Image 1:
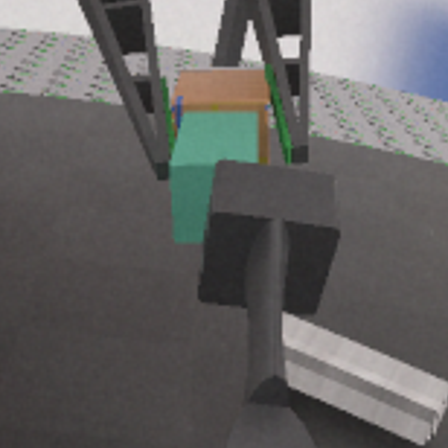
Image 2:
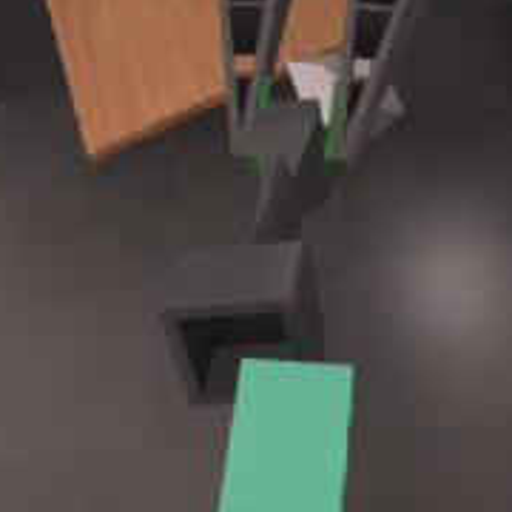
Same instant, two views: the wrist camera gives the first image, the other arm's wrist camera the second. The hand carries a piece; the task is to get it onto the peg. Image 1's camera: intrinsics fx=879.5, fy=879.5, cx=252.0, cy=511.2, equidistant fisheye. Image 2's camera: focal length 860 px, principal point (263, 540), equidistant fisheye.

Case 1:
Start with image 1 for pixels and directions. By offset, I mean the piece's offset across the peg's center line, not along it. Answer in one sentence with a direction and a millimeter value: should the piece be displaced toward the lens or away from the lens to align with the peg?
It should be displaced 1.0 mm away from the lens.

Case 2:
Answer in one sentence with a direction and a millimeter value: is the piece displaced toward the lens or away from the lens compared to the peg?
It is displaced 1.0 mm toward the lens.

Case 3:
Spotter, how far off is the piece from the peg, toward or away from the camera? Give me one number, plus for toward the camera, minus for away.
+1.0 mm

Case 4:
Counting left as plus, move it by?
9.4 mm

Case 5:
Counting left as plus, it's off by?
-9.4 mm

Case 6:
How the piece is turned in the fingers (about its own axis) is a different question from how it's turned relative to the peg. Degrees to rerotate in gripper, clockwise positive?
-10°

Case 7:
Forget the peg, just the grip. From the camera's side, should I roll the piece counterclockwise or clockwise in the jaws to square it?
counterclockwise

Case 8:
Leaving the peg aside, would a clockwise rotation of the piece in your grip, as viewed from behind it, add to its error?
Yes

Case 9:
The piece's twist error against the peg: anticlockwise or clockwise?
The twist error is clockwise.

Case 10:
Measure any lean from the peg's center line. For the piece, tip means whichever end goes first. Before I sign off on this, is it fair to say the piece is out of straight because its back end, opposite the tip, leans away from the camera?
Yes

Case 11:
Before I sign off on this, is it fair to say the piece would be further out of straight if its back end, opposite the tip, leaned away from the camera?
Yes

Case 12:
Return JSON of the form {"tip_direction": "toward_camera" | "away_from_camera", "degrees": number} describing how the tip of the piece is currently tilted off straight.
{"tip_direction": "toward_camera", "degrees": 16}
